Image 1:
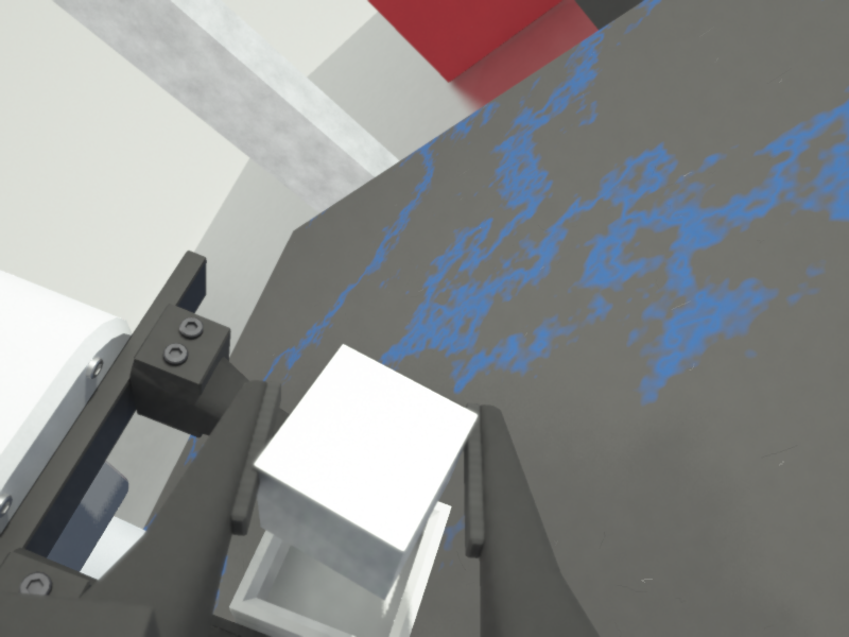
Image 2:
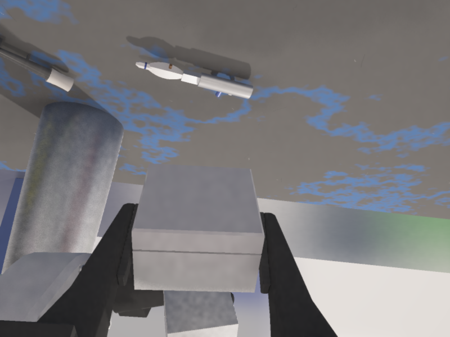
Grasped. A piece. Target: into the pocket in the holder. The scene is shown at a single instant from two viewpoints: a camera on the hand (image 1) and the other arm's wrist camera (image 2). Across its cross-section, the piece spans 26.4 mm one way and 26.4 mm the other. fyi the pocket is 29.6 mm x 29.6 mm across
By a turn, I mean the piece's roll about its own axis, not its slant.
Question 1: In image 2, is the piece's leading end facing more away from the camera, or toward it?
toward
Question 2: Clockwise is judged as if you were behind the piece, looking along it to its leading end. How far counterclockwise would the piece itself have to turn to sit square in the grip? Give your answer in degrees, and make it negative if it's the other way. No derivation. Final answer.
24.0
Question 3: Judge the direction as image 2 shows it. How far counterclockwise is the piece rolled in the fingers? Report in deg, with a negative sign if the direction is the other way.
24.0
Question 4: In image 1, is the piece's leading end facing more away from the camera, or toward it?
away
